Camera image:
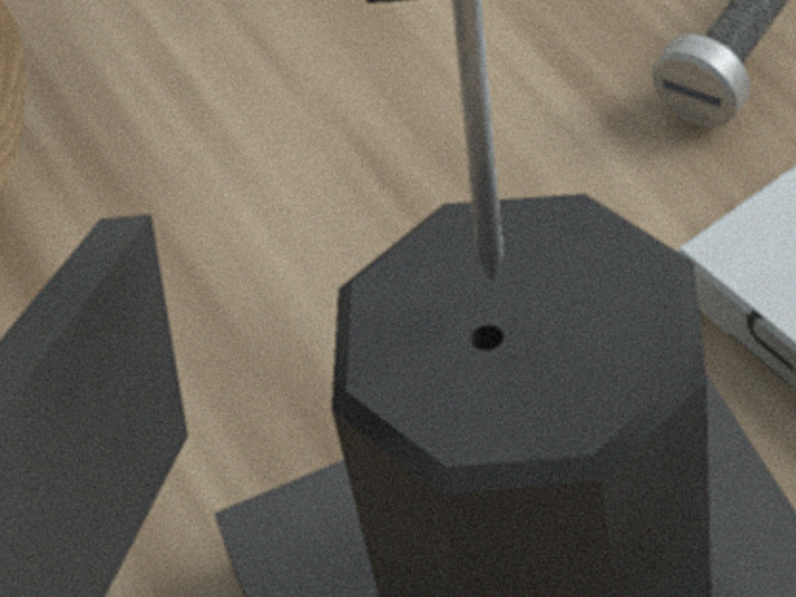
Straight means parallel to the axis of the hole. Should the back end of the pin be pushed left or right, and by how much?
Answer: Left, 2°
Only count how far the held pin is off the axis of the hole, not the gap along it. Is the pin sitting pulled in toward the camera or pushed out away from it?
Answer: Pushed out away from the camera, 2.9 mm.
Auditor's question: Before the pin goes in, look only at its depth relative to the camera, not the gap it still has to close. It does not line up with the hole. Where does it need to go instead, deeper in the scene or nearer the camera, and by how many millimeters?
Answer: Nearer the camera, 2.9 mm
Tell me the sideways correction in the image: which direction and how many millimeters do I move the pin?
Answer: Left, 1.0 mm
